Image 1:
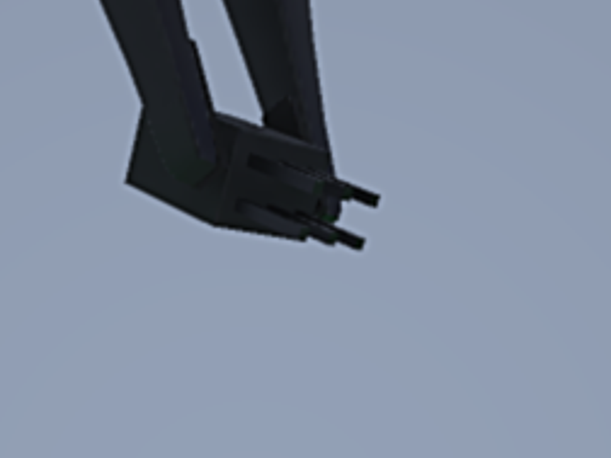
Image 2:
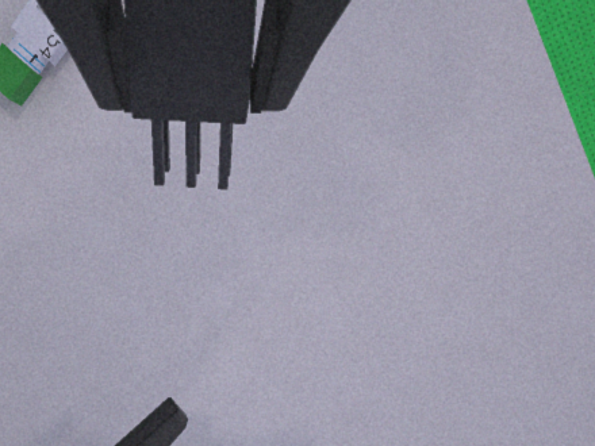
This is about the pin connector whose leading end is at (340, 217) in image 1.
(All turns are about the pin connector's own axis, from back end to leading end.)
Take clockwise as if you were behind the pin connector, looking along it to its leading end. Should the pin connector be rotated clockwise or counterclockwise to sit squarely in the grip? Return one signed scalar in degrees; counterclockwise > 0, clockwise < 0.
7
